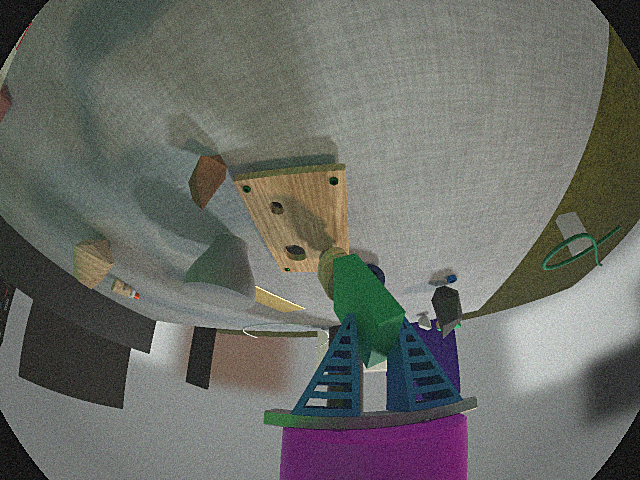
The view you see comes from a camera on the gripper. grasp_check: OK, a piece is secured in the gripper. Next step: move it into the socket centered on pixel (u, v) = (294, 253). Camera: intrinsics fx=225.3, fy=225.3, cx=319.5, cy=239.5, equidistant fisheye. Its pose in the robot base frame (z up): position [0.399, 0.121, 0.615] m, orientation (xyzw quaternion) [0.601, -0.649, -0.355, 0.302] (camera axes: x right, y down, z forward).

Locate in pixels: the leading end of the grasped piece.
(327, 259)
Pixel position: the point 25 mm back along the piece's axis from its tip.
(343, 284)
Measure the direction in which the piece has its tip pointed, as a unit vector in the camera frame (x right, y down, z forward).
[-0.34, -0.49, 0.80]
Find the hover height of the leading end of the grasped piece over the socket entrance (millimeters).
6
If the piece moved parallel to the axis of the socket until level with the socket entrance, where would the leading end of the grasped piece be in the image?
(327, 251)
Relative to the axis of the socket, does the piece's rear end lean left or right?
Right
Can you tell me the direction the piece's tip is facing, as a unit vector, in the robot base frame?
[-0.35, 0.41, -0.84]
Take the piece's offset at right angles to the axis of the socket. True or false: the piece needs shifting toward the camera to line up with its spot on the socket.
False
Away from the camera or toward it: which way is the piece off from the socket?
toward
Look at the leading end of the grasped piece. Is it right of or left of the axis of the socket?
Right
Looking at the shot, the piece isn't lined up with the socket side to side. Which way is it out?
Right
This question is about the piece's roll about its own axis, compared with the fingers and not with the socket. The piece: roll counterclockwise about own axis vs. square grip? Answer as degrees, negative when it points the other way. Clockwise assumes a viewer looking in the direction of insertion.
5
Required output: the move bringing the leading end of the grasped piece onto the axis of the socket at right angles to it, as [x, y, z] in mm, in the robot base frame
[-1.3, 22.2, 0.0]
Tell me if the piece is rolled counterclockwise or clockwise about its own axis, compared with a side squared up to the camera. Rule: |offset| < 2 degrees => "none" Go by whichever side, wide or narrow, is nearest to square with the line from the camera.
Clockwise
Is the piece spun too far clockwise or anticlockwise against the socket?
clockwise
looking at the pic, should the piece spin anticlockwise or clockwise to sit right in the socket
anticlockwise
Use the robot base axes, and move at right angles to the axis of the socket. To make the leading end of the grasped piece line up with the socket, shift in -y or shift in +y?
+y
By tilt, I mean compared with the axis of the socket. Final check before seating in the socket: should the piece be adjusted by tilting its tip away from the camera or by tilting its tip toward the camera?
It should be adjusted by tilting its tip 26° toward the camera.
